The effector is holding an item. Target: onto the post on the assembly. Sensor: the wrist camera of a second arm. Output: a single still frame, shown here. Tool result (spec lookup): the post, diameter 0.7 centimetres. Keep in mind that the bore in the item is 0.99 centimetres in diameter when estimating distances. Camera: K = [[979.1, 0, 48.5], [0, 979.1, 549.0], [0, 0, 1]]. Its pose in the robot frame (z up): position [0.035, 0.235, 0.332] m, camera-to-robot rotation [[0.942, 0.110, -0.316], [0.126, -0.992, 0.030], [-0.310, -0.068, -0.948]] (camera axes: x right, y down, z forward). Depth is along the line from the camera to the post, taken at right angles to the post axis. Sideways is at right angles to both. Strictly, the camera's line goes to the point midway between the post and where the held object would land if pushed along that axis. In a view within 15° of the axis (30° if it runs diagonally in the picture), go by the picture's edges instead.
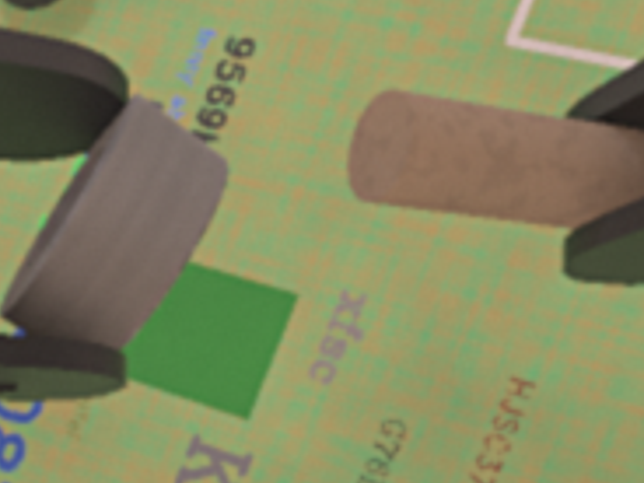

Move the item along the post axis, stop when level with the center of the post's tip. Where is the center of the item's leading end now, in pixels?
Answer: (285, 282)
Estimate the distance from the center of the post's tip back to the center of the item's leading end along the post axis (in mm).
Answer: 11.1 mm
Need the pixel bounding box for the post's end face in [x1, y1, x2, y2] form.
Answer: [347, 89, 413, 202]
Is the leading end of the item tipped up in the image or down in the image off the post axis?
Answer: down
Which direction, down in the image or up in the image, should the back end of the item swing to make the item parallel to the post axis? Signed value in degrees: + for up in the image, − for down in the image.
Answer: -26.7
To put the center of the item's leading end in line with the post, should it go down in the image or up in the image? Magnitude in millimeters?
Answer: up, 9.7 mm
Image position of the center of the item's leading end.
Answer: (153, 269)
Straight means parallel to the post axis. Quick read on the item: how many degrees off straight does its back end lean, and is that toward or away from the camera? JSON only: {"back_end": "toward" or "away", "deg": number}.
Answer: {"back_end": "away", "deg": 12.1}
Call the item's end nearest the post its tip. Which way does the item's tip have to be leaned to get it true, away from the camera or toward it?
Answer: Away
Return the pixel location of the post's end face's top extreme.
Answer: (390, 89)
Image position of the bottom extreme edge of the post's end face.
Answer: (366, 202)
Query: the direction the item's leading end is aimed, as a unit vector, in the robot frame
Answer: [0.76, -0.37, -0.53]
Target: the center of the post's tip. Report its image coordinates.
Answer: (378, 146)
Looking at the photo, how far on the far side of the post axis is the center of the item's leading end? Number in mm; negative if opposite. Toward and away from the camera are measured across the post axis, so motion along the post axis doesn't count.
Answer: 8.7
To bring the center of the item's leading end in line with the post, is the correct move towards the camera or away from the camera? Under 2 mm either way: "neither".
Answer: towards
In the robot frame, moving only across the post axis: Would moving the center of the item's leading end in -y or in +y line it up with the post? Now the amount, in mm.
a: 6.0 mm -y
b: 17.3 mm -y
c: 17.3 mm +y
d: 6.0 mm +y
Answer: d
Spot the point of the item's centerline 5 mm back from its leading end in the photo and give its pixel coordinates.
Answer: (97, 231)
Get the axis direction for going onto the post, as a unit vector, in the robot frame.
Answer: [0.81, 0.12, -0.58]
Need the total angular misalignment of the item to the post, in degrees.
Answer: 29.1°
